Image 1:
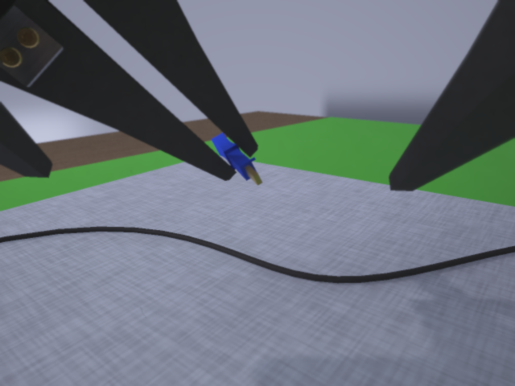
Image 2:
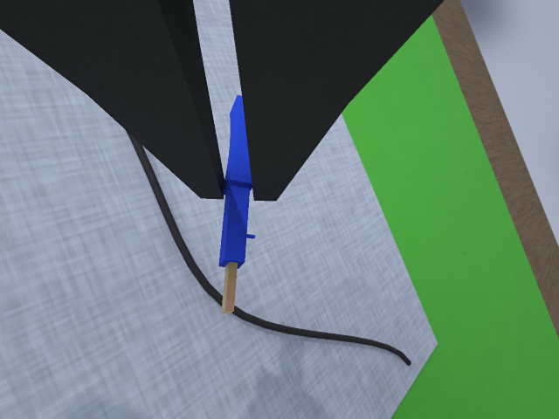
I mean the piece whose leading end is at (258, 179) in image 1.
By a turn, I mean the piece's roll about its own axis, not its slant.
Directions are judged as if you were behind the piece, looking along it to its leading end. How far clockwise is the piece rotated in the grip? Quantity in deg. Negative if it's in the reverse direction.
-18
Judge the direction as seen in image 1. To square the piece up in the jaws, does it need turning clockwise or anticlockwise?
anticlockwise
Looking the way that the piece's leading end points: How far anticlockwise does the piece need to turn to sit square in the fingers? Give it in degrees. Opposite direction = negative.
-18
